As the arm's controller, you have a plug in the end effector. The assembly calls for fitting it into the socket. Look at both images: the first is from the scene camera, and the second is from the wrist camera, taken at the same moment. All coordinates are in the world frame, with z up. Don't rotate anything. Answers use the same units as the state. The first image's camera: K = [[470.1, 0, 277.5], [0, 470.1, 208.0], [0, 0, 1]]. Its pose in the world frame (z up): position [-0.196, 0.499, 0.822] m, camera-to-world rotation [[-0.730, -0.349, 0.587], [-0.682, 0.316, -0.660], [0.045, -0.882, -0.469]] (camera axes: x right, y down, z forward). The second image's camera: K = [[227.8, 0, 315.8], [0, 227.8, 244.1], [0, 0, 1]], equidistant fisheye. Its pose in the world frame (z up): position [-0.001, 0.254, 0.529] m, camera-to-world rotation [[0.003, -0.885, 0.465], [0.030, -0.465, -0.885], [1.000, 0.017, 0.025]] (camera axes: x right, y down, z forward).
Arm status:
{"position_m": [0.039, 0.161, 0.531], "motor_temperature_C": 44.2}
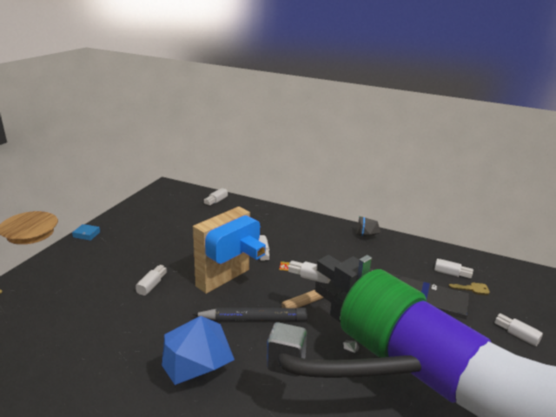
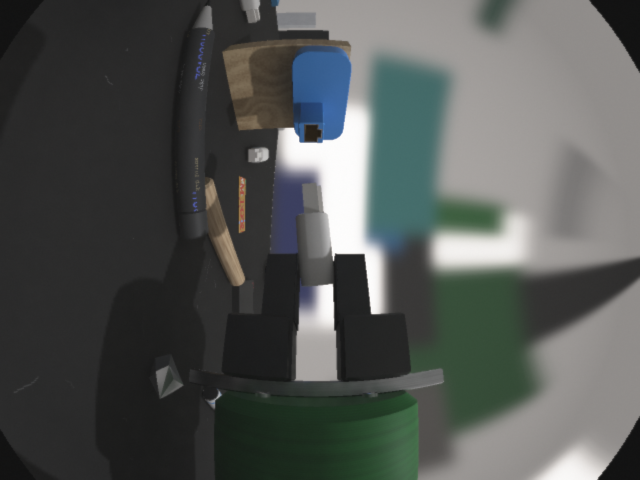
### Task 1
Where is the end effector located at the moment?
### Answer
[0.039, 0.161, 0.531]
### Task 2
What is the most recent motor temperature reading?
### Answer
44.2 C
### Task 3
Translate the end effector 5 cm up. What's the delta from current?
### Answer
[0.000, 0.000, 0.050]
